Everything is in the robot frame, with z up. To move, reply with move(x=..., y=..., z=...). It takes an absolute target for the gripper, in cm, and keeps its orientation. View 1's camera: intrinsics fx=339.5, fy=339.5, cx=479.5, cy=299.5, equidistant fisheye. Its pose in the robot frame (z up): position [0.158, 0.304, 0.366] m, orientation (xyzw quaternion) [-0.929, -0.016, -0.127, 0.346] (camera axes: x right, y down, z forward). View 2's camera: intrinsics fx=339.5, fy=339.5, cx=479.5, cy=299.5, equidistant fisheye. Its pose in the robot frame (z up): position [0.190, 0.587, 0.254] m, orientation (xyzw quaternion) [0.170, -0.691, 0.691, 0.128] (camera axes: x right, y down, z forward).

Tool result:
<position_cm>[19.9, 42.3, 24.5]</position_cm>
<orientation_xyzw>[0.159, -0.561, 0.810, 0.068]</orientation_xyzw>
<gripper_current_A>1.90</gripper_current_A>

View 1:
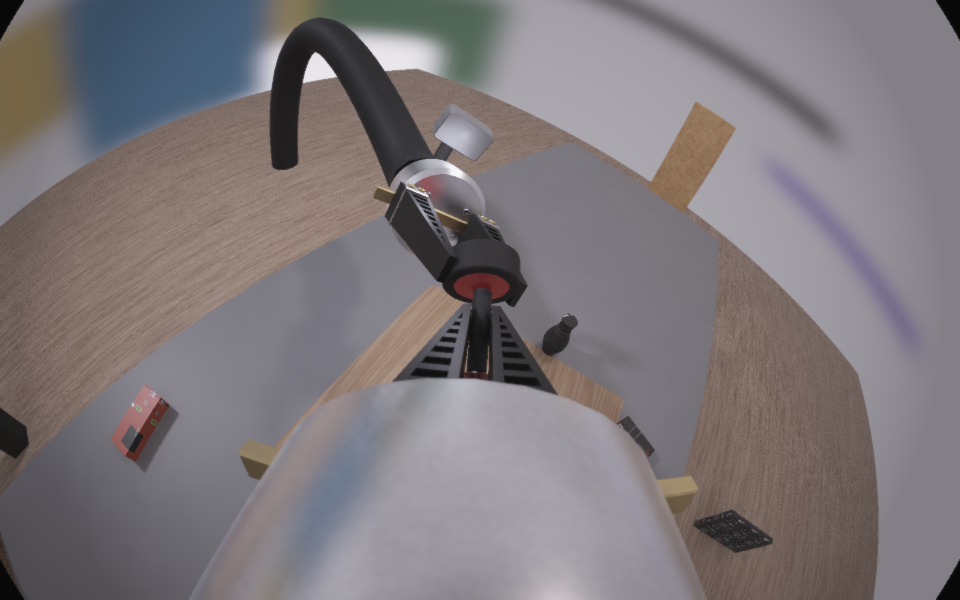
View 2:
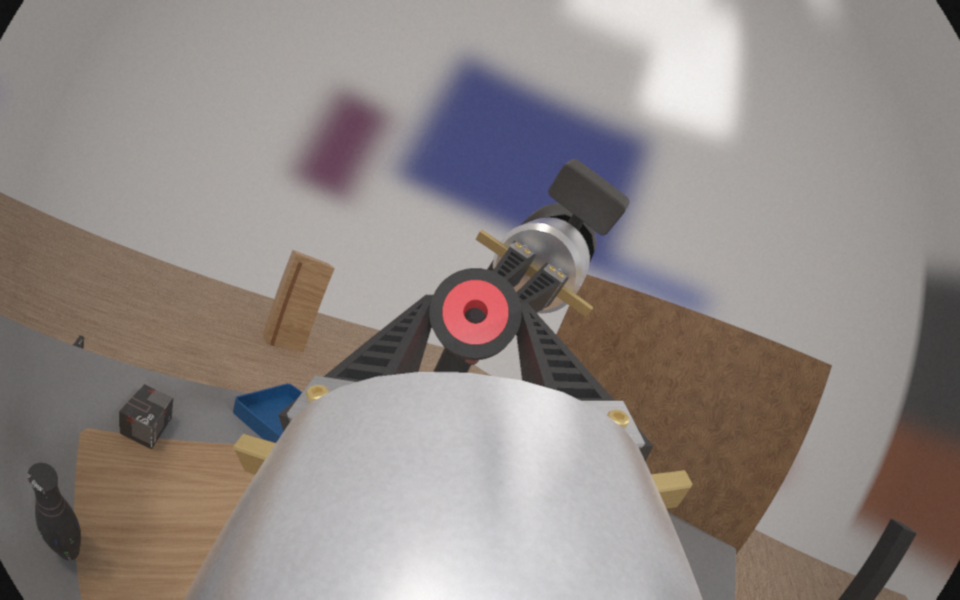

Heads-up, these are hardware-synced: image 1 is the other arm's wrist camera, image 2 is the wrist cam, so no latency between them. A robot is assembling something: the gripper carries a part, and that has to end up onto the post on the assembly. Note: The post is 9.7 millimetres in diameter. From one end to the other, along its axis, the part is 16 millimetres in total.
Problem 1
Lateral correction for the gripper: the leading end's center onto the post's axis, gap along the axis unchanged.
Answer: move(x=19.9, y=42.2, z=24.8)

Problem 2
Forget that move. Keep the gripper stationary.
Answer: move(x=19.9, y=42.3, z=24.5)
